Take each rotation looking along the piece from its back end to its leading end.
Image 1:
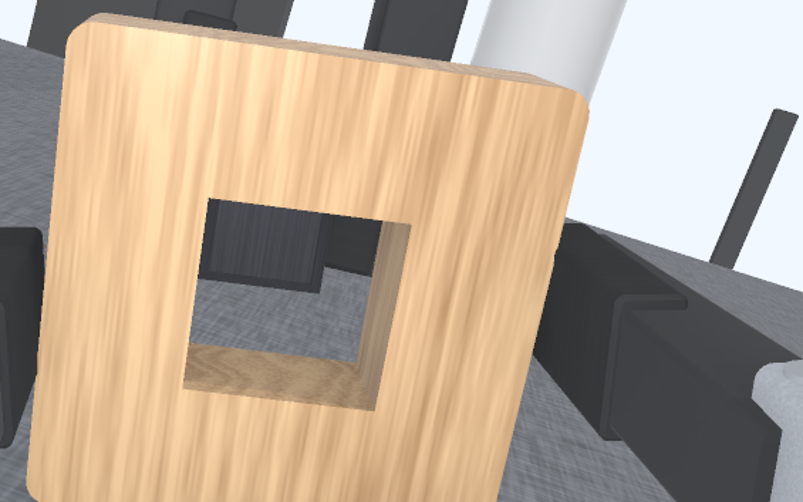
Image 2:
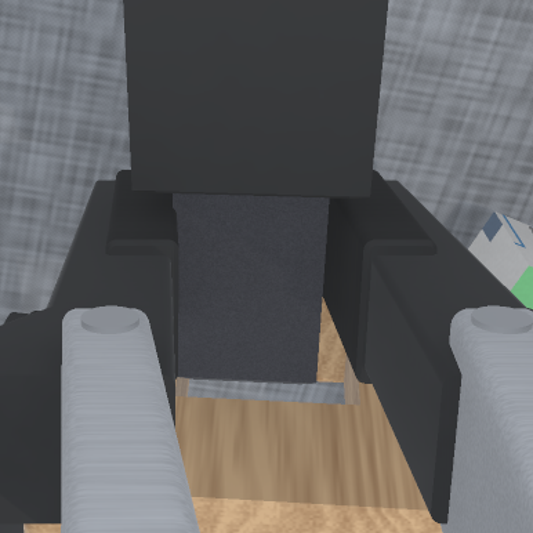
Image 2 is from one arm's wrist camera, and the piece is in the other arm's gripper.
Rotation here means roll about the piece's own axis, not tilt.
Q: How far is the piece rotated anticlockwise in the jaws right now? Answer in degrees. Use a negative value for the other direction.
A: -8

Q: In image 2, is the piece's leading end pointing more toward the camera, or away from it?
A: toward
